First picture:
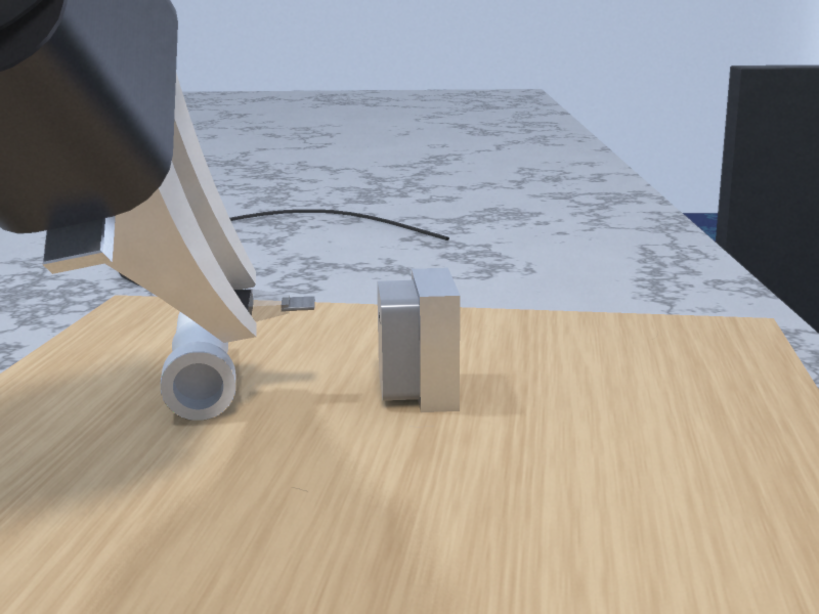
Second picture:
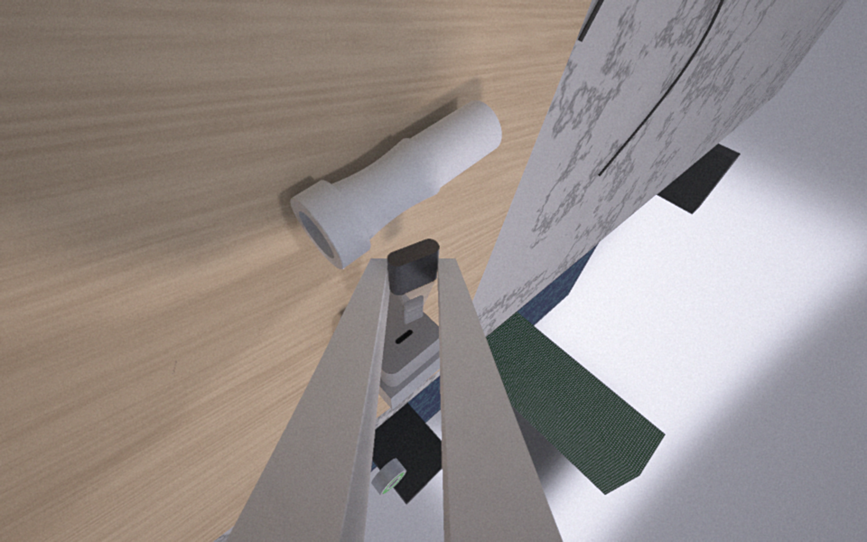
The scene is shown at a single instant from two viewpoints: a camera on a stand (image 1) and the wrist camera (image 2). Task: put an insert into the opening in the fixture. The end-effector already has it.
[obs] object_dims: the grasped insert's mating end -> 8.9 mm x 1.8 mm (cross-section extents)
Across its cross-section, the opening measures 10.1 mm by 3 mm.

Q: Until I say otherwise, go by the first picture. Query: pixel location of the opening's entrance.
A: (379, 317)
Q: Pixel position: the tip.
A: (314, 302)
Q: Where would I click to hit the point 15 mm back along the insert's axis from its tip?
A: (275, 304)
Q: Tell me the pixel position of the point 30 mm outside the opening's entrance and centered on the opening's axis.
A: (302, 320)
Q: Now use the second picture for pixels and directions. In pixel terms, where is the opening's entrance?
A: (404, 336)
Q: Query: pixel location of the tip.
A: (413, 318)
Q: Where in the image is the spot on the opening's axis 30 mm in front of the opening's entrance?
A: (402, 301)
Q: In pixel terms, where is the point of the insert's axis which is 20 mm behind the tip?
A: (413, 289)
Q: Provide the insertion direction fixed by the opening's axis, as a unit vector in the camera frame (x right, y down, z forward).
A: [-0.04, 0.61, 0.79]
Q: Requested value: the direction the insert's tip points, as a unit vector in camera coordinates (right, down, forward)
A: [-0.04, 0.65, 0.76]
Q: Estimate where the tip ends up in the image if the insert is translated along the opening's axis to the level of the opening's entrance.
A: (413, 347)
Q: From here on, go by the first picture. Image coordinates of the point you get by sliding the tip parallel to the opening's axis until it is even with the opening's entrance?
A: (379, 300)
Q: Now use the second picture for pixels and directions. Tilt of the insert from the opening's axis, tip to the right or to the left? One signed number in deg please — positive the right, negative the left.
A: -1
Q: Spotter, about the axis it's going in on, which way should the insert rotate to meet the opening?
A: Counterclockwise
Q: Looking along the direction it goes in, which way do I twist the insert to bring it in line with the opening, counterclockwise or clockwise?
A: Twist it 13° counterclockwise.
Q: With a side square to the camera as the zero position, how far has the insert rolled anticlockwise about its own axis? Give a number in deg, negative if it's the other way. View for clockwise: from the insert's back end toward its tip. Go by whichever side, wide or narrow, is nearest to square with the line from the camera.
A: 29
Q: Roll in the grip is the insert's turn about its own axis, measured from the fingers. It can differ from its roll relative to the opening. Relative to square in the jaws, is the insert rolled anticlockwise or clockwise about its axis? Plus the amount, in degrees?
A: 30° anticlockwise
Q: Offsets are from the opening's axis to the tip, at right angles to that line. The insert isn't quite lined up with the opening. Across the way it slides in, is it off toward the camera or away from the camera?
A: toward
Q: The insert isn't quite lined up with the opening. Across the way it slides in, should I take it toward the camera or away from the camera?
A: away
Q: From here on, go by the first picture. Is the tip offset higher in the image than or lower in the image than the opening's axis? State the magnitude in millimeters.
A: 6.5 mm higher
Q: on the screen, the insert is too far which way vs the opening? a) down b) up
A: b
